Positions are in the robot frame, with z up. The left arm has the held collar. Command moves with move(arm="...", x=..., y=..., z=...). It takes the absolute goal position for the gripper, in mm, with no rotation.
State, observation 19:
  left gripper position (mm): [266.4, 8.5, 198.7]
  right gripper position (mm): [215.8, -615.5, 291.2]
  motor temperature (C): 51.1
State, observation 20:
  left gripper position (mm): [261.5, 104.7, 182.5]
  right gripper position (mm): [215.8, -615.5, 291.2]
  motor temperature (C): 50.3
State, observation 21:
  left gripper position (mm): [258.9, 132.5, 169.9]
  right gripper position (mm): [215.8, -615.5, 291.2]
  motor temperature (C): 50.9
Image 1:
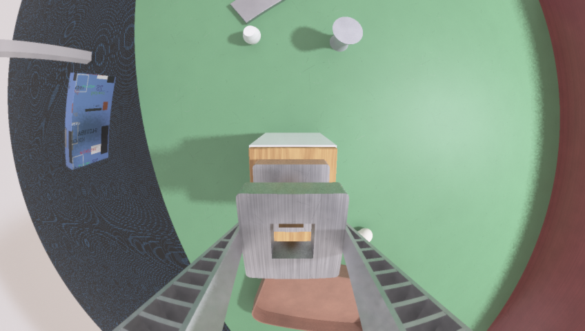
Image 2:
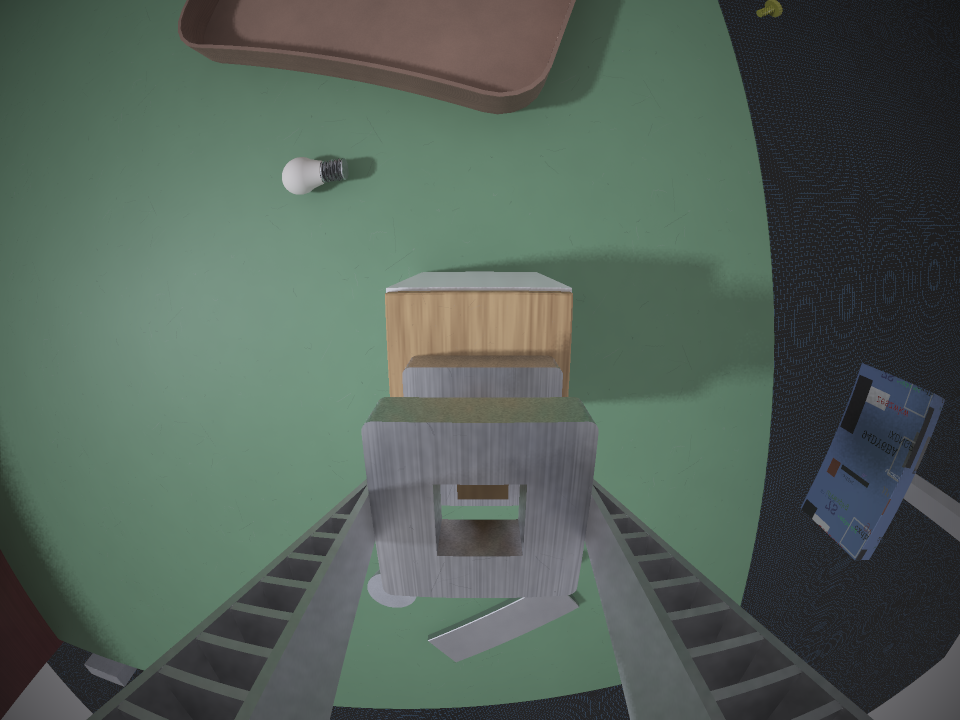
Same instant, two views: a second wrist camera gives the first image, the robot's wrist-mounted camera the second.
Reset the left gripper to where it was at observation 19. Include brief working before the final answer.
Now at [258.9, 132.5, 169.9]
Move by [7.5, -124.0, 28.8]
x: 258.9 + 7.5 = 266.4
y: 132.5 - 124.0 = 8.5
z: 169.9 + 28.8 = 198.7
Answer: move(arm="left", x=266.4, y=8.5, z=198.7)
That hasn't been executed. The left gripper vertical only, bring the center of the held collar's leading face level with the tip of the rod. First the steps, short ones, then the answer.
Now at [258.9, 132.5, 169.9]
Move by [0.0, 0.0, -8.1]
x: 258.9 + 0.0 = 258.9
y: 132.5 + 0.0 = 132.5
z: 169.9 - 8.1 = 161.8
Answer: move(arm="left", x=258.9, y=132.5, z=161.8)
